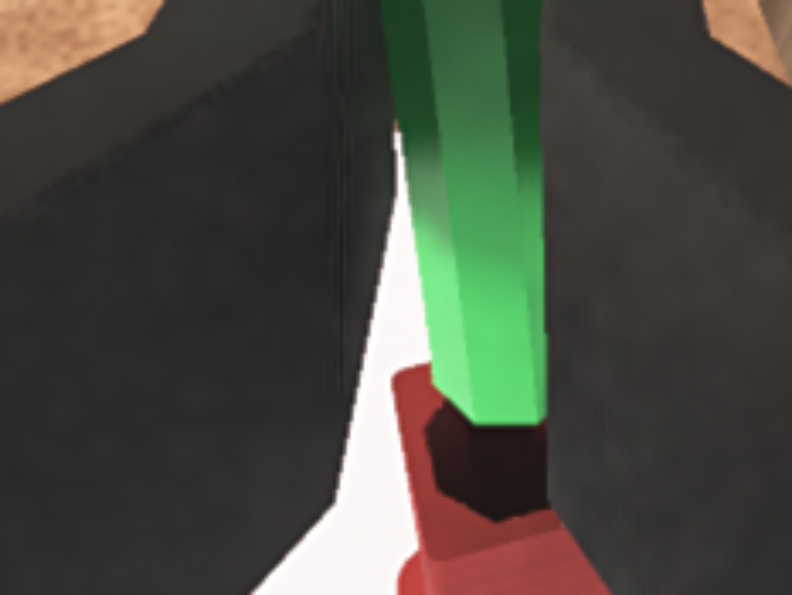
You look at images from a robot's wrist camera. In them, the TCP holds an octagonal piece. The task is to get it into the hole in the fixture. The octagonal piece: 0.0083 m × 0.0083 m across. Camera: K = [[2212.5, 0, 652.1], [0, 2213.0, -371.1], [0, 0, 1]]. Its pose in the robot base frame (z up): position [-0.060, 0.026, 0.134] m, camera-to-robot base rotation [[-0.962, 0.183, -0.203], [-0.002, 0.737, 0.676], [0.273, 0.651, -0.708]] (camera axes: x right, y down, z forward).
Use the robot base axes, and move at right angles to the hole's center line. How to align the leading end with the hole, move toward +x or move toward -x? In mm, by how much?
0 mm
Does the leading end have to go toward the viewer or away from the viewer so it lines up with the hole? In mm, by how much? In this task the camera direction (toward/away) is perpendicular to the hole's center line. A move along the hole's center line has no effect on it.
0 mm
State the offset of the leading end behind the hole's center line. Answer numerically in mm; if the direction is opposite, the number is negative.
0
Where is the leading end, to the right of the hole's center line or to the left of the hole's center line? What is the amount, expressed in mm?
0 mm
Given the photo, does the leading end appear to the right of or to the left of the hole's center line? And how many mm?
0 mm
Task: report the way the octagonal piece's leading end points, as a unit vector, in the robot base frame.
[0.00, 1.00, 0.05]
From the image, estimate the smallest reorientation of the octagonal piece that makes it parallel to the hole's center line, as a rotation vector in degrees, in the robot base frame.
[-3, 0, 0]
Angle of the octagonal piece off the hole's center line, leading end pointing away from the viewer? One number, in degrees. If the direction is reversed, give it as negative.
-3
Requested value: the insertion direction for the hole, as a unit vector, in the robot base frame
[-0.01, 1.00, 0.00]
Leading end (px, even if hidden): (510, 361)
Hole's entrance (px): (509, 437)
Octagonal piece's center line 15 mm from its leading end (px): (494, 200)
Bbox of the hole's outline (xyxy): [427, 361, 592, 518]
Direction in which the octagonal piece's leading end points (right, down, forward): [0.01, 0.76, 0.64]
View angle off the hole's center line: 27°
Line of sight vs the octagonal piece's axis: 32°
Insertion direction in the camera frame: [0.01, 0.74, 0.68]
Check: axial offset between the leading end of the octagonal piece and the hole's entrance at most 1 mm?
No
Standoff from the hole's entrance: 8 mm
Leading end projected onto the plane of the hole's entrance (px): (517, 434)
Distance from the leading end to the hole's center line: 0 mm
